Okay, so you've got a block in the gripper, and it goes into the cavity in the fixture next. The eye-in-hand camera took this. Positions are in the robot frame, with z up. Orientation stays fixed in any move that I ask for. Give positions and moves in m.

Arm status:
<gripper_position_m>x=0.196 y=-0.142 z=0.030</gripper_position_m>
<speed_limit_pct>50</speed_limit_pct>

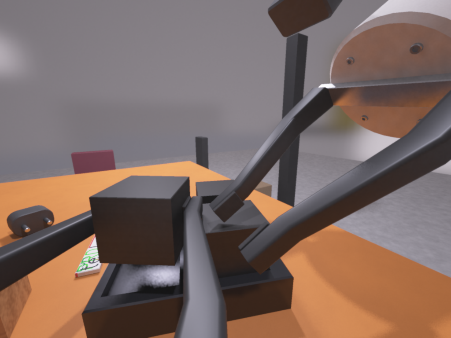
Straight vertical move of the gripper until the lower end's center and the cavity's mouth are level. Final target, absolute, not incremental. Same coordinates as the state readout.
x=0.196 y=-0.142 z=0.010

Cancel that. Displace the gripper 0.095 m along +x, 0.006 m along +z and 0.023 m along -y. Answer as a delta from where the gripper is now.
x=0.095 y=-0.023 z=0.006
